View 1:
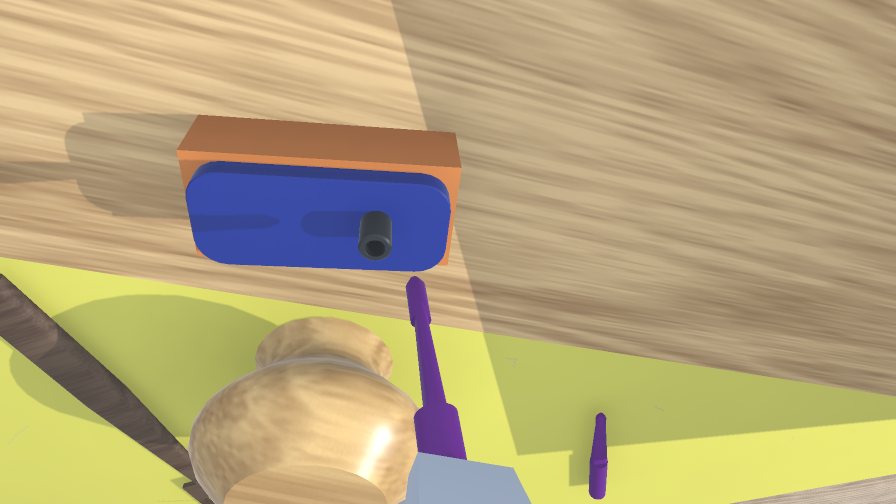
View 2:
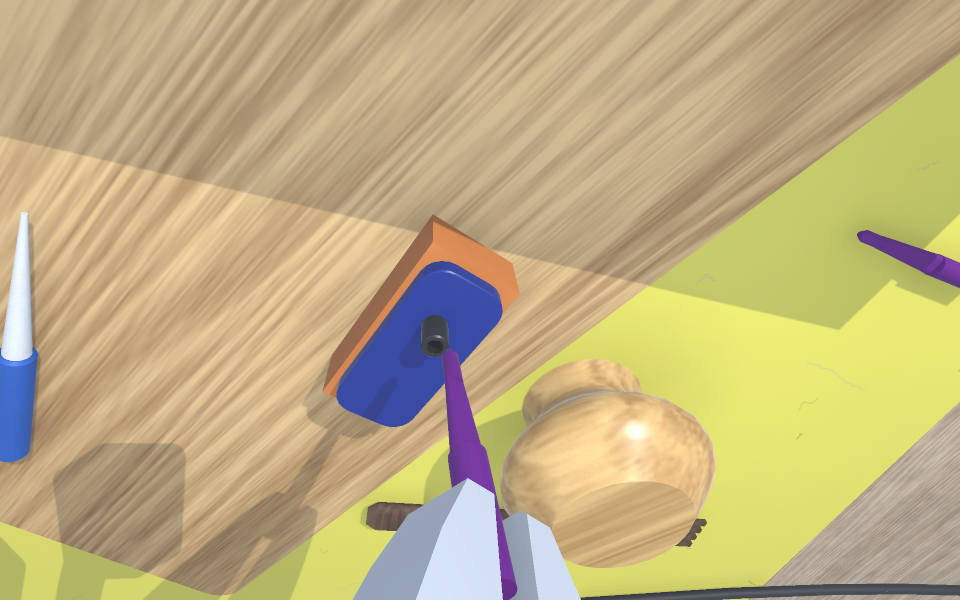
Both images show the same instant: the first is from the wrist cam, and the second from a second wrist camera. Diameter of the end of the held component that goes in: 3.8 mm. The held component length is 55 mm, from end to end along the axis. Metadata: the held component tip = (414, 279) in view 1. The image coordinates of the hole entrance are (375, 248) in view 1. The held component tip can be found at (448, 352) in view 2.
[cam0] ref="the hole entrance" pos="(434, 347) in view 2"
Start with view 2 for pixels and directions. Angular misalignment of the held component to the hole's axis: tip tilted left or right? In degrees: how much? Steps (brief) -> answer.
Tip at (448, 352)
30 mm back along its center line: (466, 452)
If it were straight, that would be at (452, 459)
The difference has a component of 14.1 px right
At about 5.62 px/mm, that's 14.1 / 5.62 = 2.5 mm
Its rear end leans asin(2.5 / 30) = 5° that way, so its tip points left
So: 5° left
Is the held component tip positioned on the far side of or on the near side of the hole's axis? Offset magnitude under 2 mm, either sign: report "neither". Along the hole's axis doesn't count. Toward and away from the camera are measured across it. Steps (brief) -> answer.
View 2: tip at (448, 352), hole at (434, 347)
View 1: tip at (414, 279), hole at (375, 248)
Let g be the gap along the axis, d the offset away from view 2's camera, and s the offset to the right in view 2
s ≈ 3.3 mm
In view 2 it looks 1.1 mm out along the axis: 0.63 g + 0.78 d - 0.02 s = 1.1
In view 1 it looks 7.9 mm across the axis (right is positive): -0.82 d + 0.57 s = 7.9
Solving: g = 10.9 mm, d = -7.3 mm
So: Near side
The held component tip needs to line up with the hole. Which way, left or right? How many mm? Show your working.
Tip at (448, 352), hole at (434, 347)
Gap along the axis ≈ 11.0 mm
Pushed straight in, it lands at (447, 323)
Its miss has a component of 13.3 px right
Scale that way ≈ 4.05 px/mm
Offset = 13.3 / 4.05 = 3.3 mm
So: 3.3 mm left
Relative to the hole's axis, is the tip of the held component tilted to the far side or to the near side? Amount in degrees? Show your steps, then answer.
If it were straight, the held component would be seen about 39° from end-on
It's seen about 37° from end-on
Its rear end leans 39 - 37 = 2° to the near side, so its tip points to the far side
So: 2° to the far side
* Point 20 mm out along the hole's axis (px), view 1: (371, 315)
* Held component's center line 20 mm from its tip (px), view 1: (427, 360)
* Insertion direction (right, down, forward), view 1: [-0.07, -0.62, 0.78]
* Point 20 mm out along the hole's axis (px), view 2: (434, 404)
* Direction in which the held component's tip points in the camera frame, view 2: [-0.16, -0.51, 0.85]
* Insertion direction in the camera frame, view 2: [-0.07, -0.55, 0.83]
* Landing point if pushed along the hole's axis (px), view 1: (413, 245)
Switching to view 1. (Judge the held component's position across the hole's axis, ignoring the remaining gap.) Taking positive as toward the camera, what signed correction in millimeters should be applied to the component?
-1.0 mm
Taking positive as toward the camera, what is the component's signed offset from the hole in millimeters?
+1.0 mm
